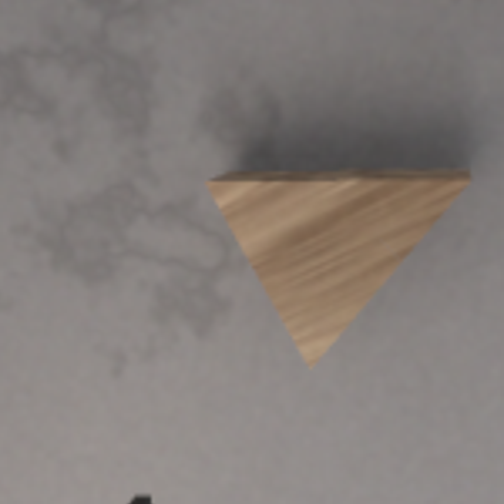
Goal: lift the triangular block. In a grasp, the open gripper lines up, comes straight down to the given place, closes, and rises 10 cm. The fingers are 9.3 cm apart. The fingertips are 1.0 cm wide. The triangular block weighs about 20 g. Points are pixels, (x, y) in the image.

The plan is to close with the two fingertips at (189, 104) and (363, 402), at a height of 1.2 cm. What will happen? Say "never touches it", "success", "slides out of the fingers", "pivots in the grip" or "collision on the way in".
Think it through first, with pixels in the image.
Way in: clear.
The fingers overlap it by 0.8 cm from their tips.
Width at the pads: 5.5 cm
Once gripped, the pads press on it about 10° from head-on.
Weight: about 20 g
Center of mass: (334, 238), 1.7 cm horizontally from the middle of where it's gripped
The pads can hold that.
Answer: success
